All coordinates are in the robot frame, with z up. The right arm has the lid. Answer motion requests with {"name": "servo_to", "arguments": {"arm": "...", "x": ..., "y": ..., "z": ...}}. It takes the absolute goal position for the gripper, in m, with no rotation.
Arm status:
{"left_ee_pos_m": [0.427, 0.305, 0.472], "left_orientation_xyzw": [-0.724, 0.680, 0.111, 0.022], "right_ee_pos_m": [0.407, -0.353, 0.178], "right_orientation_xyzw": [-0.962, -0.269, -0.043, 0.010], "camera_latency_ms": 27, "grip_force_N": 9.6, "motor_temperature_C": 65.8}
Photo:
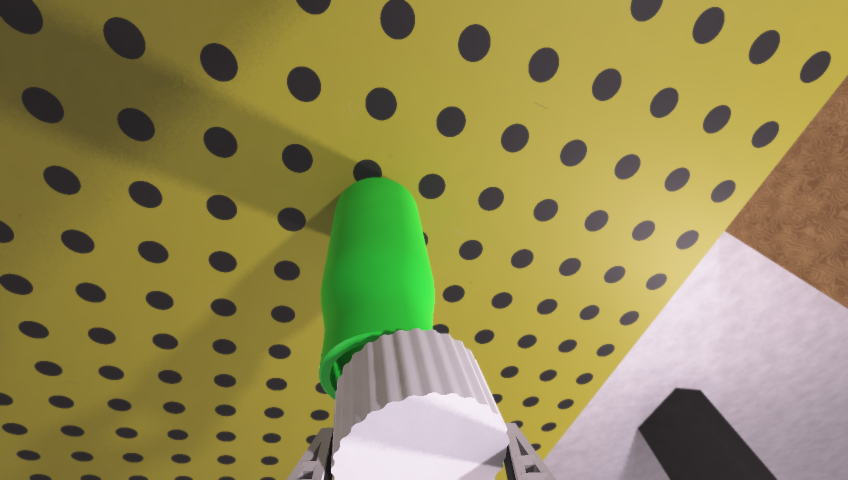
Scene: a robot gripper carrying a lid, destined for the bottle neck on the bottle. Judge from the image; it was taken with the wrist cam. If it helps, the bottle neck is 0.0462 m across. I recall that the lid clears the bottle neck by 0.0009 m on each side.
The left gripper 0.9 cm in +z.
{"name": "servo_to", "arguments": {"arm": "left", "x": 0.427, "y": 0.305, "z": 0.481}}
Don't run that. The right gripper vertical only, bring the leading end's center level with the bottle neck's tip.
{"name": "servo_to", "arguments": {"arm": "right", "x": 0.407, "y": -0.353, "z": 0.171}}
